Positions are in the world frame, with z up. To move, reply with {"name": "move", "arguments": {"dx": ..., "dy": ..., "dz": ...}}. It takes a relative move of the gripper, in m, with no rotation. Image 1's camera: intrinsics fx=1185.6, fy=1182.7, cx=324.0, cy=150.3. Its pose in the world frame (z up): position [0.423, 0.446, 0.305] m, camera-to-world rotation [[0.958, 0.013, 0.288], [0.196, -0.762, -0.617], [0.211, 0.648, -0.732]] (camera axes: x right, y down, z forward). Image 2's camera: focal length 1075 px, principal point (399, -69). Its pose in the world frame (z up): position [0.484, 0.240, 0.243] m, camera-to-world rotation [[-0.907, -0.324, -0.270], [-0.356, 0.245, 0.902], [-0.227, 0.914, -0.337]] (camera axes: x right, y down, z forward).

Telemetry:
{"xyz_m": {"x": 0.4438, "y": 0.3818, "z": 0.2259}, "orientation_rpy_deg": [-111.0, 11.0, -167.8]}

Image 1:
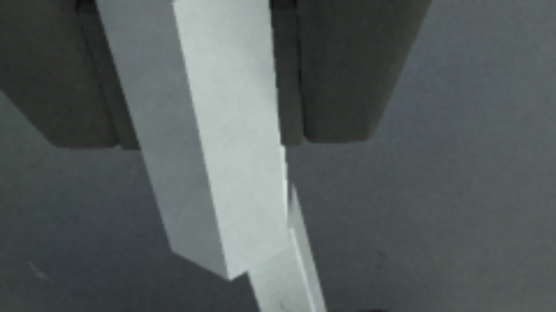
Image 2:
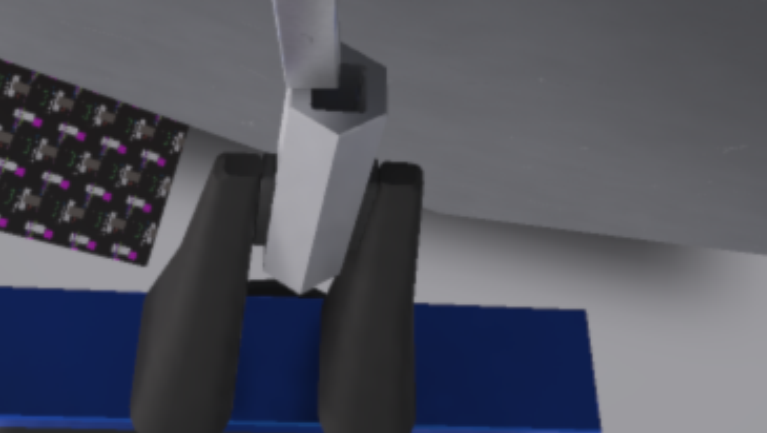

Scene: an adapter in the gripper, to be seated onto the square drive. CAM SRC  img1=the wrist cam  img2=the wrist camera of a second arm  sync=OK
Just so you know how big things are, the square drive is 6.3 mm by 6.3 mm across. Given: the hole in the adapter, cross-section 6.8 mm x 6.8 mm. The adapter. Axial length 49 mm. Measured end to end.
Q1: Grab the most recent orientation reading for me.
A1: [-111.0, 11.0, -167.8]

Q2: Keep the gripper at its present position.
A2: {"name": "move", "arguments": {"dx": 0.0000, "dy": 0.0000, "dz": 0.0000}}
